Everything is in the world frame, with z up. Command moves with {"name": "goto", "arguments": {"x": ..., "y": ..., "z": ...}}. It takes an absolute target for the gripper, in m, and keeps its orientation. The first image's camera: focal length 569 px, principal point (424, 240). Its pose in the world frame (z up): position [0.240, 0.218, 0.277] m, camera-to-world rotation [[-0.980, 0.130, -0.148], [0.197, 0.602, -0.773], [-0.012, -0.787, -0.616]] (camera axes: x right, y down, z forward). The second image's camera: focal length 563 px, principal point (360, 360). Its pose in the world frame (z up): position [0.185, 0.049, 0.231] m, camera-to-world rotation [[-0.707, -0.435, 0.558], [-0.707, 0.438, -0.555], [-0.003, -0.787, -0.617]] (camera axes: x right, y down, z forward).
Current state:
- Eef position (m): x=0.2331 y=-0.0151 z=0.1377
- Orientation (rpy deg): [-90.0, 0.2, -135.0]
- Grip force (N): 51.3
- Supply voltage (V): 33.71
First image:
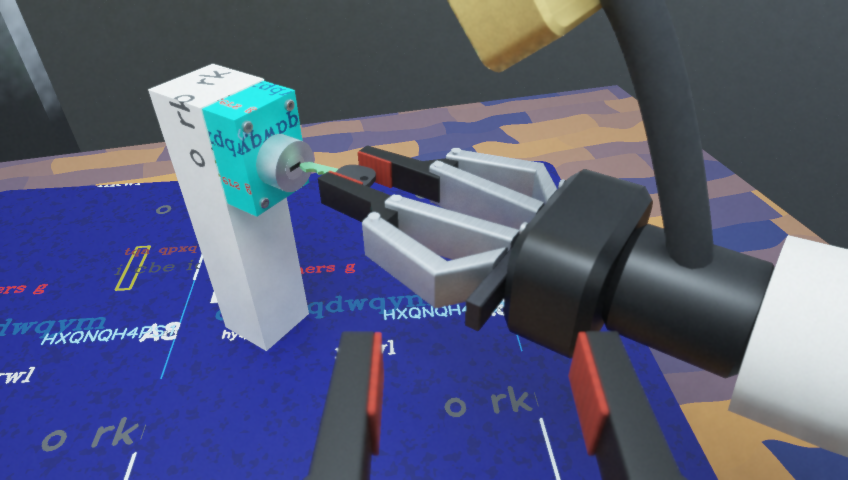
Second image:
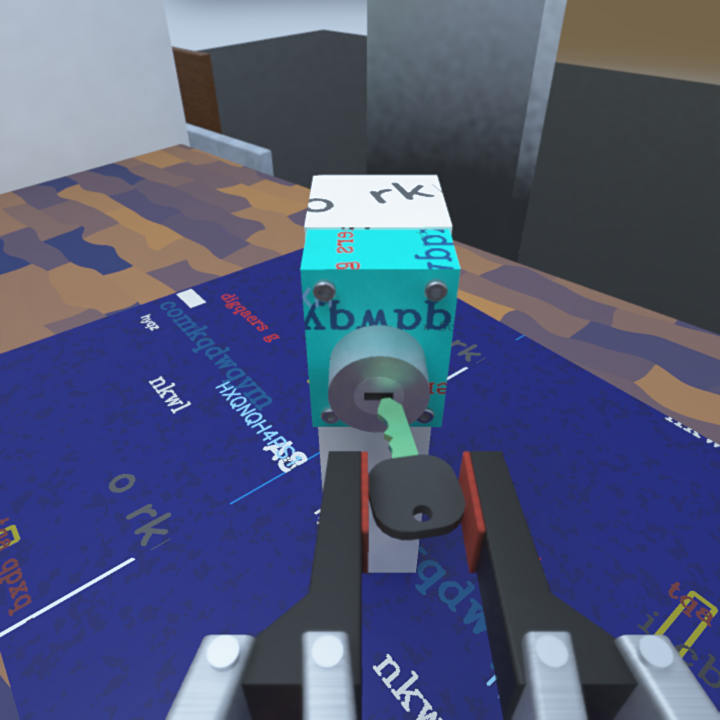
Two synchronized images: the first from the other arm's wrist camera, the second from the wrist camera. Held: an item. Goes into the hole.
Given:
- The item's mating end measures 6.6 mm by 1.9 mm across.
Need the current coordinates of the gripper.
x=0.2331 y=-0.0151 z=0.1377
